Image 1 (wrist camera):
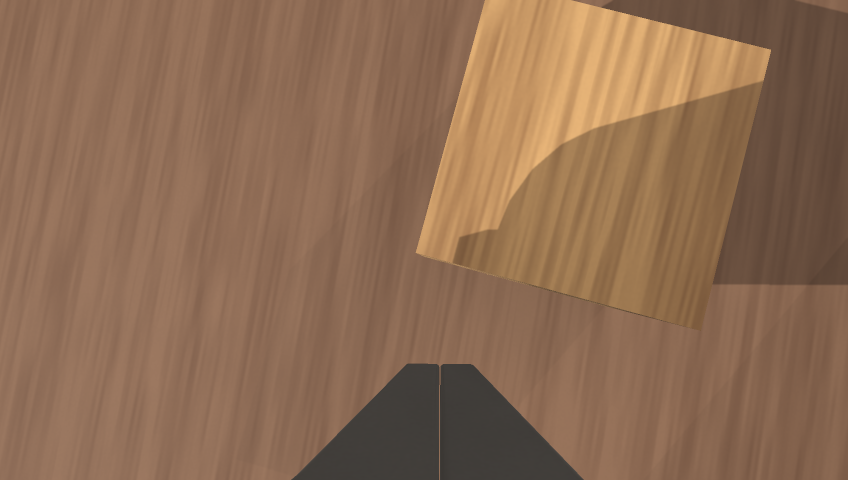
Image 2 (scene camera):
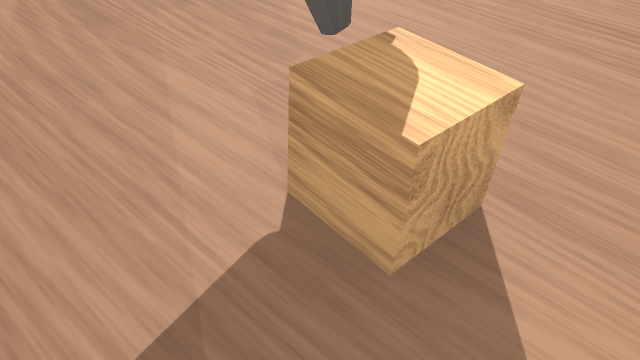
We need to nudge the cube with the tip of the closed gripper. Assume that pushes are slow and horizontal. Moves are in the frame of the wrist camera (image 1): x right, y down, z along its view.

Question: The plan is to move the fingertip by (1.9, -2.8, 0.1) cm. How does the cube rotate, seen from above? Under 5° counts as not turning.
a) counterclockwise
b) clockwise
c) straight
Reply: c

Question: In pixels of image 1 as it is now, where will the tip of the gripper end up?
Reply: (532, 235)

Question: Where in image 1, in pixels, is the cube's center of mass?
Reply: (559, 176)
